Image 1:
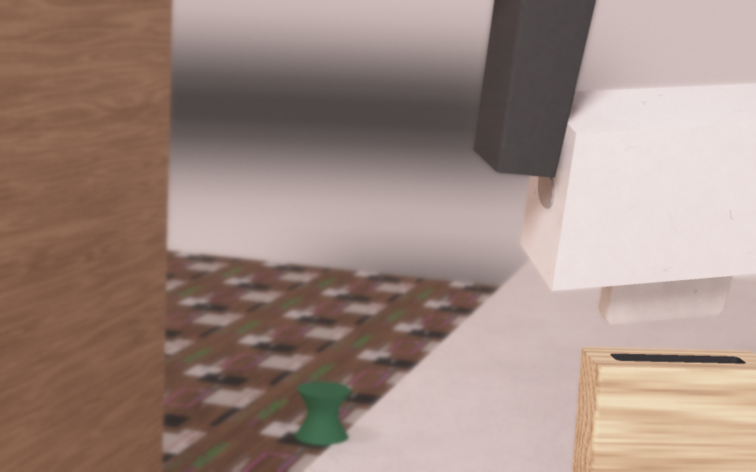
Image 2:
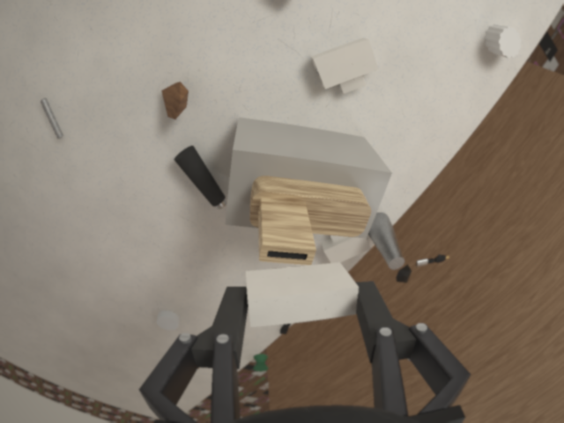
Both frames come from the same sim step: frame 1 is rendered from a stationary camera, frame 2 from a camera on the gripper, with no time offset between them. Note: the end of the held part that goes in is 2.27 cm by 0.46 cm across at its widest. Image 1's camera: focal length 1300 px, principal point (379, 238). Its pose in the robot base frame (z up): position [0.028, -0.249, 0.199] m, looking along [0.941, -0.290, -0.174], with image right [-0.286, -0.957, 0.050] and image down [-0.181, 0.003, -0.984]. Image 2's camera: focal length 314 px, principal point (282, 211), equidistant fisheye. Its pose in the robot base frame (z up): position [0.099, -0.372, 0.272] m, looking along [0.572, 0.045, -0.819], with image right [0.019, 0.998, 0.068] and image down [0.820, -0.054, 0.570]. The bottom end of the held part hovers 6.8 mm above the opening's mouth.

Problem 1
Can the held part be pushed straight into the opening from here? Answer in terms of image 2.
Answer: No. Tilt the held part's tail end 6 degrees to the left and 19 degrees away from the viewer, pivoting on its tip. Roll it 10 degrees clockwise, as seen from its tail end. Shift the held part 0.6 mm to the left and 5.3 mm toward the viewer. Then push it straight in.
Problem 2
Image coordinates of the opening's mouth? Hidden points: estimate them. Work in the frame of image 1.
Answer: (677, 358)
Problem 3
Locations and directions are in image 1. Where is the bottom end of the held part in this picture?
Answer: (660, 312)
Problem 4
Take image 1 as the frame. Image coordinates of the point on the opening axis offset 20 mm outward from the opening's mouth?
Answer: (688, 243)
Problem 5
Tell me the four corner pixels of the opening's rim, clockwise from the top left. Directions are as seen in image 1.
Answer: (608, 353), (737, 356), (747, 363), (616, 360)
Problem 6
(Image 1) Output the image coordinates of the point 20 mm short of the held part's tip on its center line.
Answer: (681, 212)
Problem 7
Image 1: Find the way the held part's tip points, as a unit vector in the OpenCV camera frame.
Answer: [-0.07, 0.86, 0.50]
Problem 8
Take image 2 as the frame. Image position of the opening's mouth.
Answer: (287, 255)
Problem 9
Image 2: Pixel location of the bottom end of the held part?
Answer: (290, 270)
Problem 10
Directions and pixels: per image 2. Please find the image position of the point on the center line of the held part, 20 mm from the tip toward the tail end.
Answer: (297, 287)
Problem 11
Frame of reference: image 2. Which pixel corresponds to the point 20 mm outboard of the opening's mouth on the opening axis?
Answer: (290, 281)
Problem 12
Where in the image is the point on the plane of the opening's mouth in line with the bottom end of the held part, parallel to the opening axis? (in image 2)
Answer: (289, 261)
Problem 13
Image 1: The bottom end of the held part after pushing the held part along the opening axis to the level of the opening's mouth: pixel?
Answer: (657, 350)
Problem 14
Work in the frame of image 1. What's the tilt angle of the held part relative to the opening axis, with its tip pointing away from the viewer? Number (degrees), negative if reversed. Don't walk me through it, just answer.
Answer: +19
